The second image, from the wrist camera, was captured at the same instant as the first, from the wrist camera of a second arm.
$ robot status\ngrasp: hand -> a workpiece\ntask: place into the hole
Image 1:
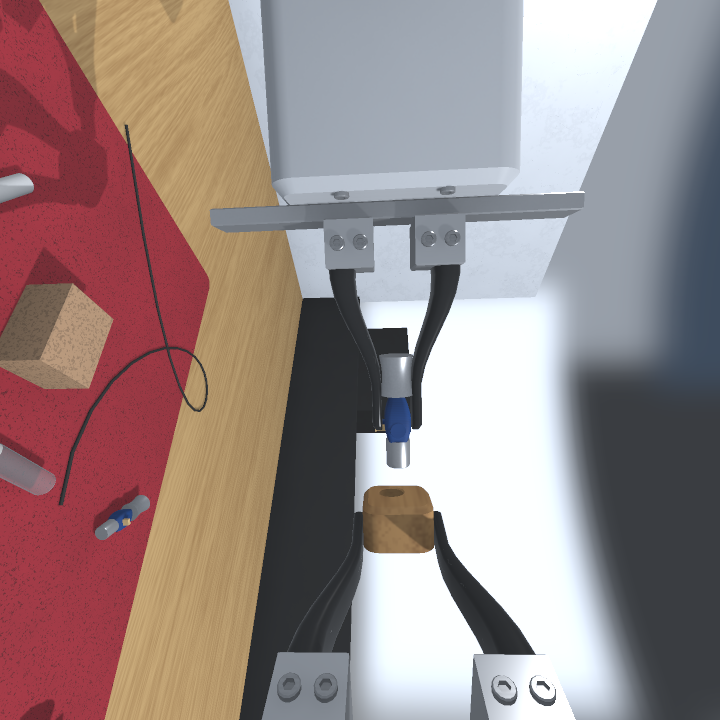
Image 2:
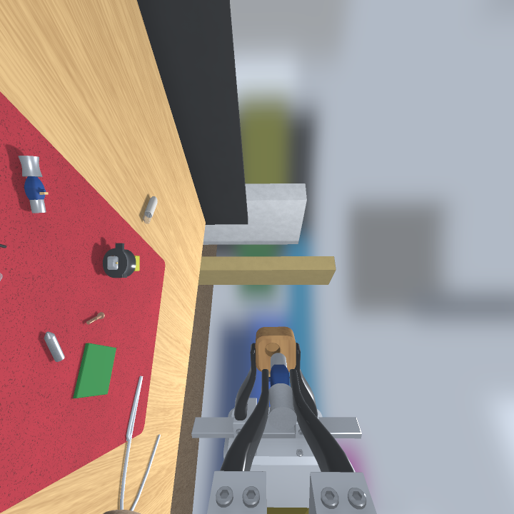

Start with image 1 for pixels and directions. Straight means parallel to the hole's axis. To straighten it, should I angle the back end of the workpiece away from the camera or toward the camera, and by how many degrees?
Away from the camera, 6 degrees
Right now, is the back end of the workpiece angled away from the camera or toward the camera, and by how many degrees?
Toward the camera, 6 degrees
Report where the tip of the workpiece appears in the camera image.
x=398, y=464
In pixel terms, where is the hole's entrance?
x=391, y=491
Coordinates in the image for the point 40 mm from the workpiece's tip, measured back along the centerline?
x=396, y=364
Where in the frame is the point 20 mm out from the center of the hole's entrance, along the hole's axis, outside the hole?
x=390, y=441
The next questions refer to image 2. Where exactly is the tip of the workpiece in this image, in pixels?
x=278, y=359
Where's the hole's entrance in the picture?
x=272, y=350
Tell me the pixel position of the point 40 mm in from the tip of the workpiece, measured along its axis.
x=282, y=412
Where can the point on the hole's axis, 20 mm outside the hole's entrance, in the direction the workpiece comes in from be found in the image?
x=273, y=367
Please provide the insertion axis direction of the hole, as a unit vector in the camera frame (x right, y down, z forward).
[0.03, -0.16, 0.99]
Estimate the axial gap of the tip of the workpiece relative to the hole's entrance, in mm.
11 mm
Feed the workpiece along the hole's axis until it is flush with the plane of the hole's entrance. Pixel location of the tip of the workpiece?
x=277, y=350
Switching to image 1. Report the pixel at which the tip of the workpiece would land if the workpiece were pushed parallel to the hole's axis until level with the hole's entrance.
x=399, y=491
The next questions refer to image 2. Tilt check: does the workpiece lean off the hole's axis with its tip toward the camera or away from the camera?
toward
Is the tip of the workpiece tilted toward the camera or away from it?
toward
